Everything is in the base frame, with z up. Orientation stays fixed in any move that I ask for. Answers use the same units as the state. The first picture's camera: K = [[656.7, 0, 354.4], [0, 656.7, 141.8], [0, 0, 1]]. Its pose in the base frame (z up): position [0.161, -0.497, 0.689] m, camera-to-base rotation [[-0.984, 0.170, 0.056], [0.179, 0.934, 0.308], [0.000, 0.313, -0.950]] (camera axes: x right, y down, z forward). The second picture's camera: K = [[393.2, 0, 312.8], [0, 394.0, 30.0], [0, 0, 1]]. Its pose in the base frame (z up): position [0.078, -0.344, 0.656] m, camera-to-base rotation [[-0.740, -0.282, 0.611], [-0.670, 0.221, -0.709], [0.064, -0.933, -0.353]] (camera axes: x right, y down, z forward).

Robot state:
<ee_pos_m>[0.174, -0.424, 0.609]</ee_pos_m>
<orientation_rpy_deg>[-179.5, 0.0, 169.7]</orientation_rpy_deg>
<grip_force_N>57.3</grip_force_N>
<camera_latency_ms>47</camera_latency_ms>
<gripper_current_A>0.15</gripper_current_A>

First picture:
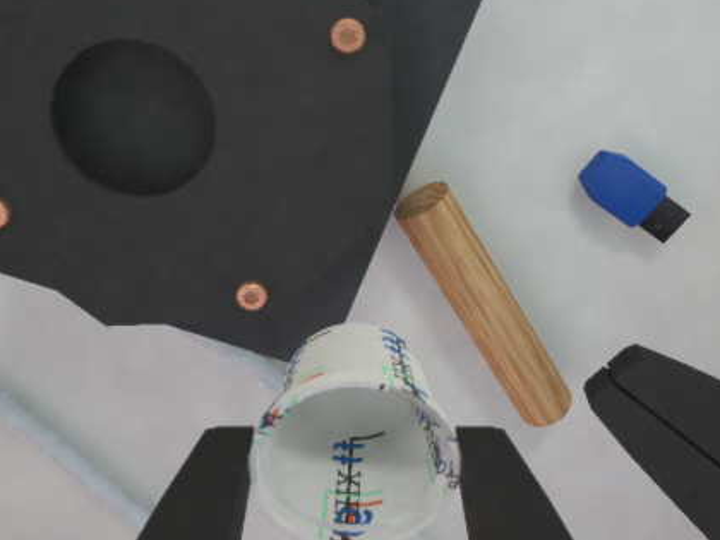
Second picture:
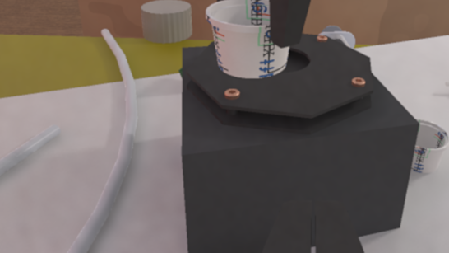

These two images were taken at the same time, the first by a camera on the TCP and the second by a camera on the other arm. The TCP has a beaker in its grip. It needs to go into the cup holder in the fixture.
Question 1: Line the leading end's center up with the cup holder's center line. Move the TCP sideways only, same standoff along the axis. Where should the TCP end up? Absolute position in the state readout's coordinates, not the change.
[0.208, -0.470, 0.609]
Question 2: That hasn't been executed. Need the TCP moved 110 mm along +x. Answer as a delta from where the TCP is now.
[0.110, 0.000, 0.000]
